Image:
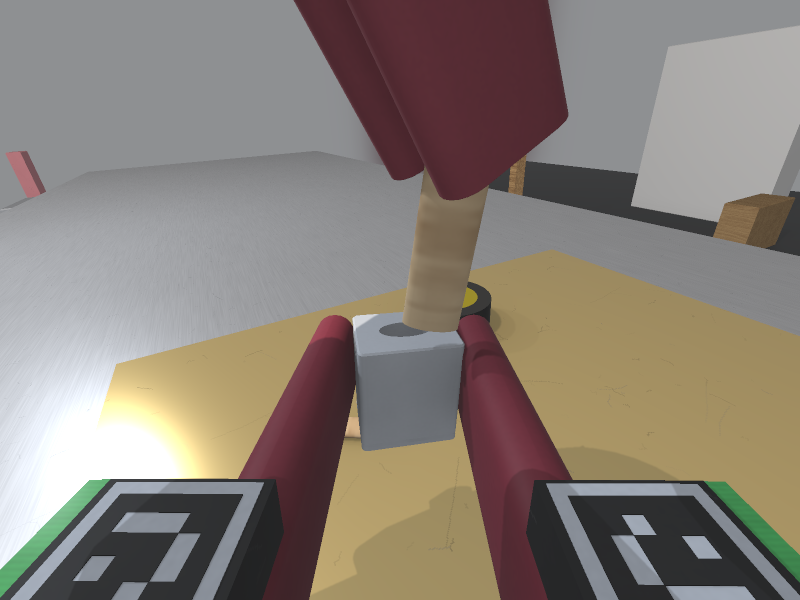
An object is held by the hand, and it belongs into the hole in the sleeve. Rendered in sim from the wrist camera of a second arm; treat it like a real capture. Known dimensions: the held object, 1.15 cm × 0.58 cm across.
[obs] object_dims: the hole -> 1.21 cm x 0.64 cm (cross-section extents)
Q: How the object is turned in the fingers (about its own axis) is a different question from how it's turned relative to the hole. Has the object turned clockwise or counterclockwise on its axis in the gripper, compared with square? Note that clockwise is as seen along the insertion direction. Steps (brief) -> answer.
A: Across its tip, its midline runs from (402, 321) to (457, 327)
Square in the fingers, that would run from (405, 328) to (452, 321)
So it's rolled about 28° clockwise
Answer: Clockwise
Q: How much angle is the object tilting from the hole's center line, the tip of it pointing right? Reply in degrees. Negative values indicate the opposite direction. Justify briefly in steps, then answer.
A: Tip at (430, 324)
20 mm back along its center line: (447, 228)
If it were straight, that would be at (435, 227)
The difference has a component of 12.2 px right
At about 5.56 px/mm, that's 12.2 / 5.56 = 2.2 mm
Its rear end leans asin(2.2 / 20) = 6° that way, so its tip points left
Answer: -6
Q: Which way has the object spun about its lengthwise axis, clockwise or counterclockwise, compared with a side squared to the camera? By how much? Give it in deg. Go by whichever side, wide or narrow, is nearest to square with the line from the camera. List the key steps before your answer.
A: Across its tip, its midline runs from (402, 321) to (457, 327)
Square to the camera, that would run from (403, 319) to (457, 329)
So it's rolled about 8° counterclockwise
Answer: Counterclockwise, 8°
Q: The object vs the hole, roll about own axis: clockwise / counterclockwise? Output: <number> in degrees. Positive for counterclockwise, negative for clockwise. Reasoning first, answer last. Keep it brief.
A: Across its tip, its midline runs from (402, 321) to (457, 327)
Matched to the hole, that would run from (403, 324) to (455, 324)
So it's rolled about 12° clockwise
Answer: -12
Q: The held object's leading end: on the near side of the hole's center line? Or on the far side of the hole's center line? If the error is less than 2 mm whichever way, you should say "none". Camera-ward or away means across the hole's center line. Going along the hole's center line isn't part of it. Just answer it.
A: Near side
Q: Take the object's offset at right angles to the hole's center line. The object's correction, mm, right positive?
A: -5.3 mm
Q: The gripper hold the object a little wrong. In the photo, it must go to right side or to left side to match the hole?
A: Left side
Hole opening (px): (405, 329)
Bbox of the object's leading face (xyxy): [402, 317, 457, 332]
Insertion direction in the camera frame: [-0.01, 0.90, 0.44]
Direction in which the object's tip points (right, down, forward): [-0.12, 0.90, 0.42]
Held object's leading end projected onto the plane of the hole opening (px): (428, 347)
